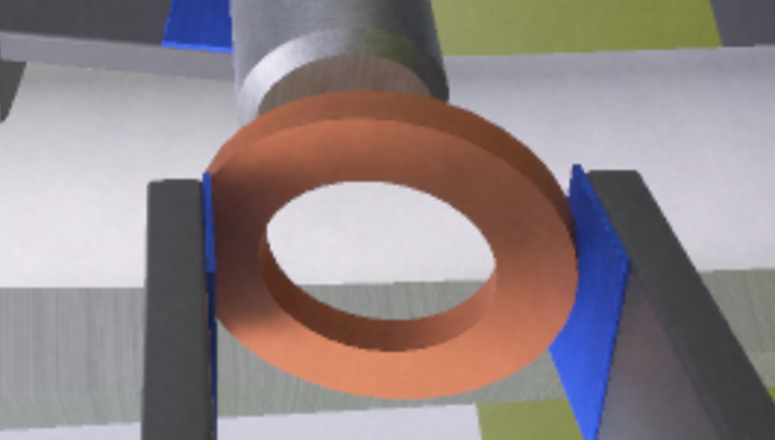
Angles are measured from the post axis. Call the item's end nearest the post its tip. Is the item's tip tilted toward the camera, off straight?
No.
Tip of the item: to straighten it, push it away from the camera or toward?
Toward
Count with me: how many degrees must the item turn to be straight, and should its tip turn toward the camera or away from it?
9 degrees, toward the camera.
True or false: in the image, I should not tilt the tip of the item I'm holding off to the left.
False
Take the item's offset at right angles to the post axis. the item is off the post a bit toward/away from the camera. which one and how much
away, 5 mm
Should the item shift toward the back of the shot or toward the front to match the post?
Toward the front
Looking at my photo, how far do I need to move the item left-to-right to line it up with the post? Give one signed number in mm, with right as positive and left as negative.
-2 mm
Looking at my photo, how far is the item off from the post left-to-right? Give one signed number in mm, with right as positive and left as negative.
+2 mm
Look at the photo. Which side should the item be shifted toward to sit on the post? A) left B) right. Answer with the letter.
A
